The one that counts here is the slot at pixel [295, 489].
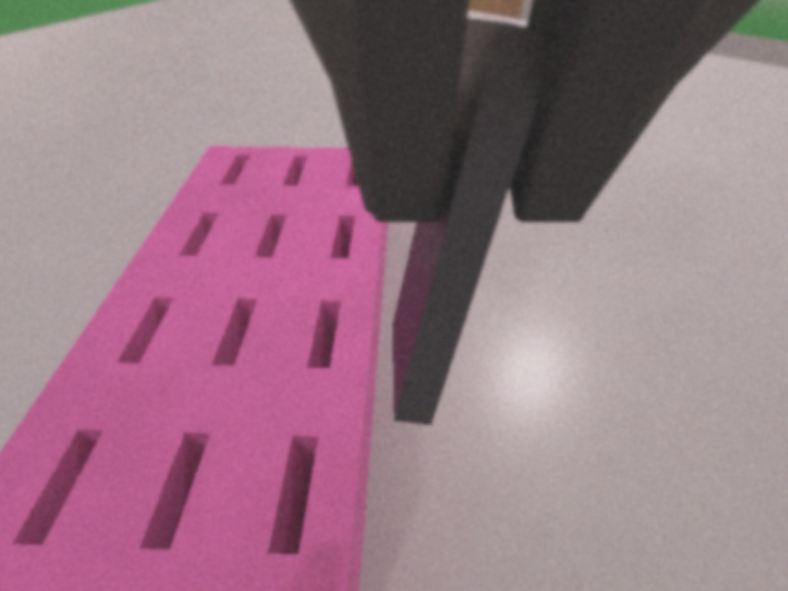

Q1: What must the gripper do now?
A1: Tilt the gripped tile's rear end 14° to the left and 11° toward the viewer, pivoting on its bottom. Shift the gripped tile 23 mm to the left. Then guide it straight in.
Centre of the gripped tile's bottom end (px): [408, 369]
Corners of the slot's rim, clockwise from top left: [292, 435], [318, 435], [298, 554], [267, 552]
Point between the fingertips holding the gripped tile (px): [472, 173]
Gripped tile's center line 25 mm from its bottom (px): [446, 231]
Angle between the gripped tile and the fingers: 32°
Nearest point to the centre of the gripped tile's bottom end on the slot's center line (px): [262, 397]
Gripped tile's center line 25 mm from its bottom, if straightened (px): [411, 251]
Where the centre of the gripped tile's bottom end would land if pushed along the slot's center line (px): [406, 464]
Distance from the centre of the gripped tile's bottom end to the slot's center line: 23 mm
